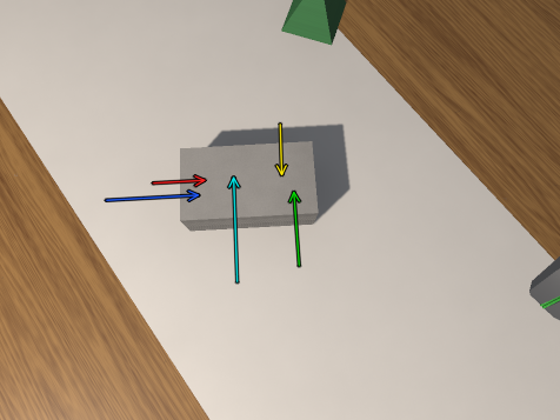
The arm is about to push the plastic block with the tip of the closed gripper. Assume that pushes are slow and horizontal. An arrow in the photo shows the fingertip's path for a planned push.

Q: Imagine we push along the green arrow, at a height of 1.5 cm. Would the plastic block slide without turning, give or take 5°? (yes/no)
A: no

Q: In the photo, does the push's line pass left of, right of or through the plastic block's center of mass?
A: Right of it

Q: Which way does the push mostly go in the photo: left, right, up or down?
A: up

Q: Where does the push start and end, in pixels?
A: From (299, 265) to (293, 192)
